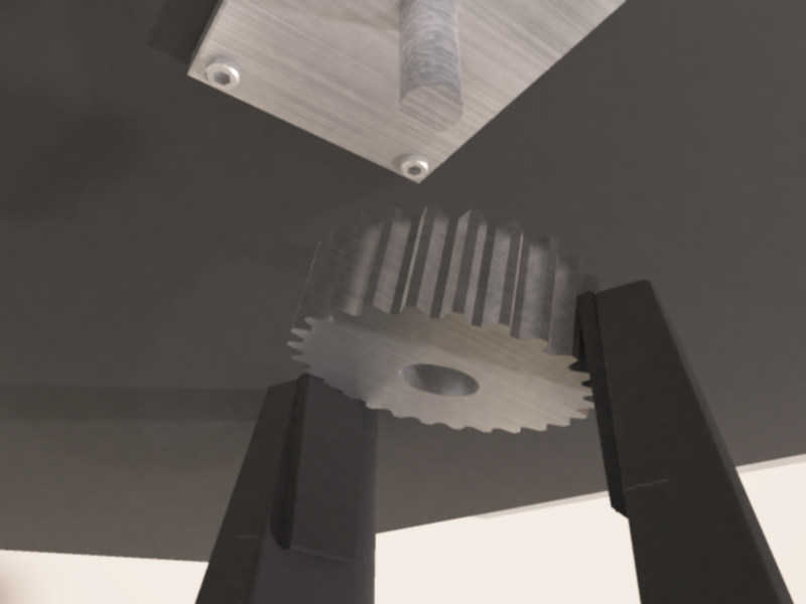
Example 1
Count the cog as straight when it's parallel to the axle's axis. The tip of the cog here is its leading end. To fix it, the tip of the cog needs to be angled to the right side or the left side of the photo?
It needs to be angled to the left side.

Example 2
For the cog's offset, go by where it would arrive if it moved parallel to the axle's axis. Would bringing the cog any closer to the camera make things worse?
No

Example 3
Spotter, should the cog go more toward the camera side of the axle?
Yes

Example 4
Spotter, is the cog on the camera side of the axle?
No

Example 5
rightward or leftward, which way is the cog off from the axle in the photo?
rightward

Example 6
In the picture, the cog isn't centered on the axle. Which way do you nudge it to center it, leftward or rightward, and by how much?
Leftward, 2.4 mm
